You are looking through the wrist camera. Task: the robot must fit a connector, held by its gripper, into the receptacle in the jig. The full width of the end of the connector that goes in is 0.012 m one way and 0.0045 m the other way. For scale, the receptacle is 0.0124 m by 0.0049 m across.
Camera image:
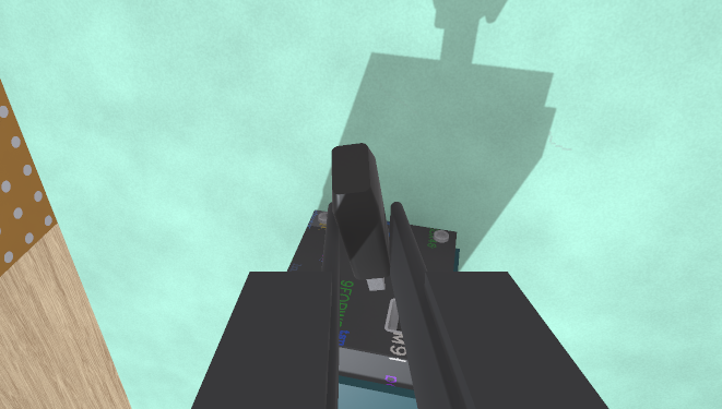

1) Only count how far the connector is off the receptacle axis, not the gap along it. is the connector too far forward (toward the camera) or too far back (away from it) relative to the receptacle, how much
too far back, 3.8 mm
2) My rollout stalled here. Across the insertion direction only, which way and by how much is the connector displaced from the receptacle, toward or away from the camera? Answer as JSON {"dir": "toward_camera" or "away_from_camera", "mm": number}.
{"dir": "away_from_camera", "mm": 3.8}
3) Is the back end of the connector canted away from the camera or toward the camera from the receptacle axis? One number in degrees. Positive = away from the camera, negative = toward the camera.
-23
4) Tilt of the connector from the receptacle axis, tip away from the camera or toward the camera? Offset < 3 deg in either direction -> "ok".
Away
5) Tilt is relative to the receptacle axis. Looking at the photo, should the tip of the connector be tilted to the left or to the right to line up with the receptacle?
To the left.
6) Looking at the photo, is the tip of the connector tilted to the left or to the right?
To the right.
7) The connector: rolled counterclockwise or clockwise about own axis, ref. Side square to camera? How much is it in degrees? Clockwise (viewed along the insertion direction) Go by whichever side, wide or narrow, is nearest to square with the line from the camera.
9 deg clockwise
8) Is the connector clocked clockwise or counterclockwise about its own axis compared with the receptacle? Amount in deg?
12 deg counterclockwise
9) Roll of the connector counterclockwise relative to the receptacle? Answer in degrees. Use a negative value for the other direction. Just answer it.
12
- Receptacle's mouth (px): (398, 315)
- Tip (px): (376, 272)
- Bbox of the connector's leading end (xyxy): [367, 253, 385, 291]
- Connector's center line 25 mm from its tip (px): (365, 229)
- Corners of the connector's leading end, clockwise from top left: (367, 254), (382, 253), (385, 289), (369, 291)
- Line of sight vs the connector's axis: 27 deg
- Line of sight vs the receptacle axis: 44 deg
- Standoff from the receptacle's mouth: 13.0 mm
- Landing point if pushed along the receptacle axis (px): (373, 303)
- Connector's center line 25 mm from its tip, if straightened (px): (383, 201)
